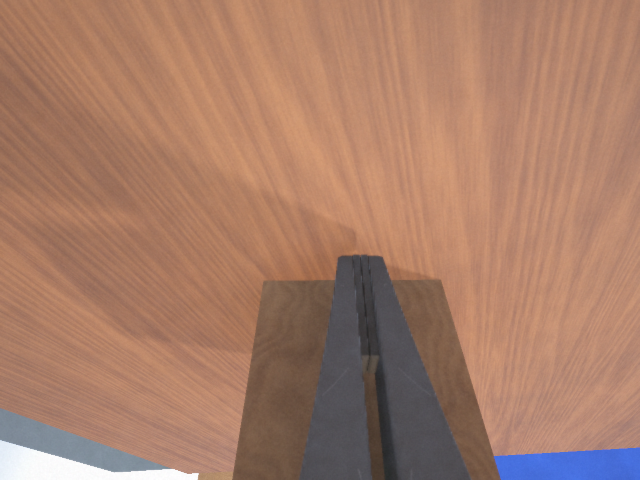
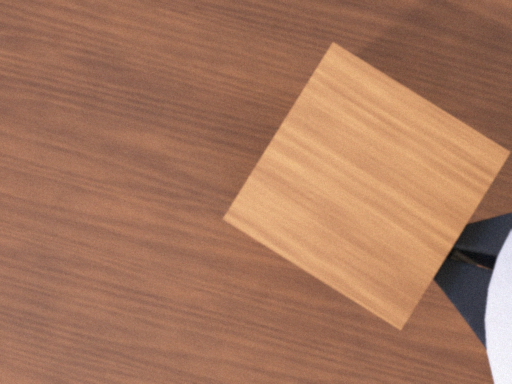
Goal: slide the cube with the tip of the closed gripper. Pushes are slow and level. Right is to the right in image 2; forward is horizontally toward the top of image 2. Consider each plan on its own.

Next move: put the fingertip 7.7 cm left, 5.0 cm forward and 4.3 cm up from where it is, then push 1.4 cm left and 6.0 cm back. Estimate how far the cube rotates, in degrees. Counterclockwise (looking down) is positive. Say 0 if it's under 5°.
13

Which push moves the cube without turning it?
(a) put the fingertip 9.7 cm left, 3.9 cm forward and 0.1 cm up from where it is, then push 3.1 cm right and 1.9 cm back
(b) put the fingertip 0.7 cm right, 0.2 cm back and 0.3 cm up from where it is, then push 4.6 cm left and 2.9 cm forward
(b)

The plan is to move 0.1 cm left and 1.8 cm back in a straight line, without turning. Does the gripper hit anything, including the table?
No
